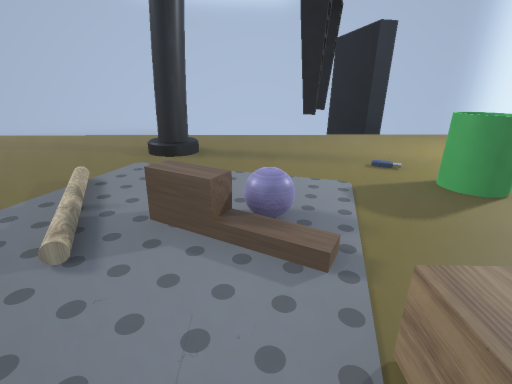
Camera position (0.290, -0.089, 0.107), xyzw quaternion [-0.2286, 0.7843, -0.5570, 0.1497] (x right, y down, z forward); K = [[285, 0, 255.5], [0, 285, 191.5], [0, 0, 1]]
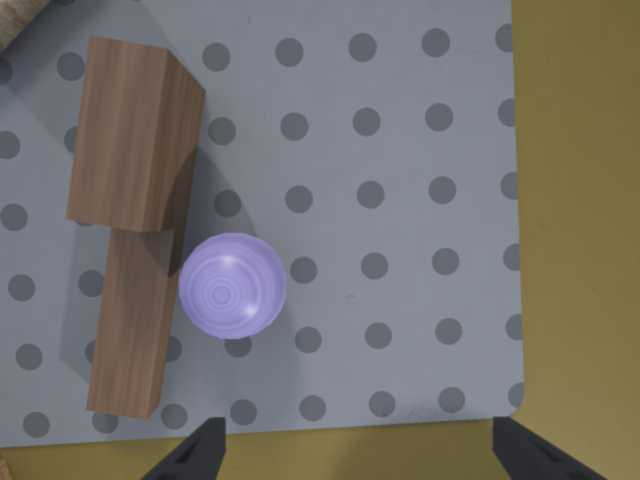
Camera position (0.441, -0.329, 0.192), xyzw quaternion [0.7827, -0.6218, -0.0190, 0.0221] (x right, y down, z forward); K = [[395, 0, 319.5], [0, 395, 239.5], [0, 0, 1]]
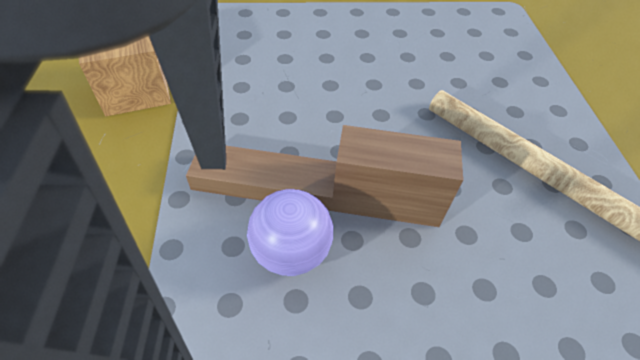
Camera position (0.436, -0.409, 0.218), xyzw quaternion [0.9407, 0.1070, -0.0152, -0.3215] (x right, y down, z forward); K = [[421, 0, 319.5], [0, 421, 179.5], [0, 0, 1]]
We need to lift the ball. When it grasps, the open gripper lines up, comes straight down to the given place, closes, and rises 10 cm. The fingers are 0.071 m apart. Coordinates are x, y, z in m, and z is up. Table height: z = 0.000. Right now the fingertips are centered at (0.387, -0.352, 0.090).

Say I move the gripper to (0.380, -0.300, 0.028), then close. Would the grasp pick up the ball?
No

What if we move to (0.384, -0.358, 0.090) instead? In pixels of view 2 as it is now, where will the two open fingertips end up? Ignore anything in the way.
(245, 449) and (511, 448)

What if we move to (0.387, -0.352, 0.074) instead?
(238, 405) and (469, 404)

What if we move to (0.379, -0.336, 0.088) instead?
(166, 445) and (426, 445)
